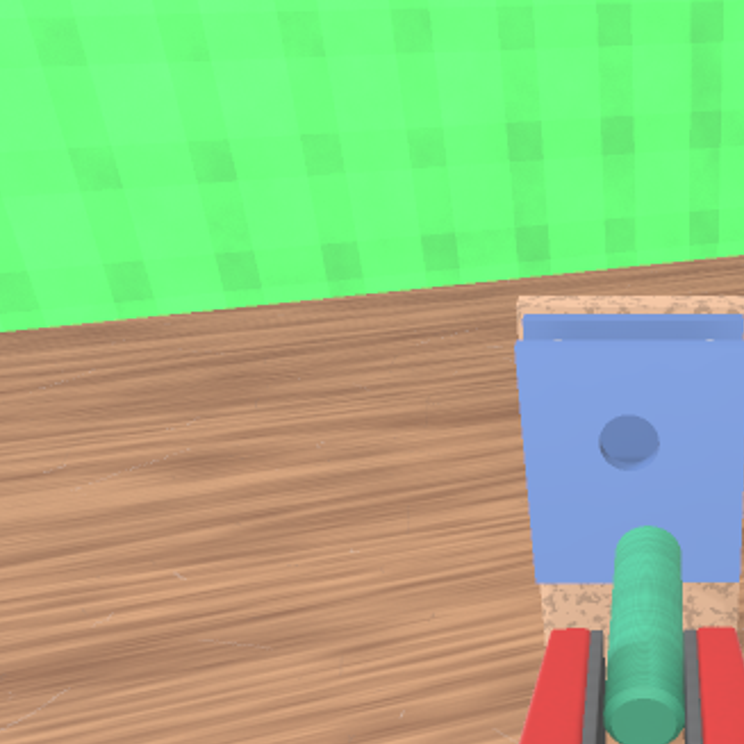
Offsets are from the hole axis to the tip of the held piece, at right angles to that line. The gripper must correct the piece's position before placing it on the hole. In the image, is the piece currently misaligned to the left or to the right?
To the right
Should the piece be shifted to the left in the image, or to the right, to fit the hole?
It should be shifted to the left.
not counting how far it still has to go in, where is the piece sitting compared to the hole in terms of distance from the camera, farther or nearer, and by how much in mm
farther, 1 mm
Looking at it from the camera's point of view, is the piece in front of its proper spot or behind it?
behind
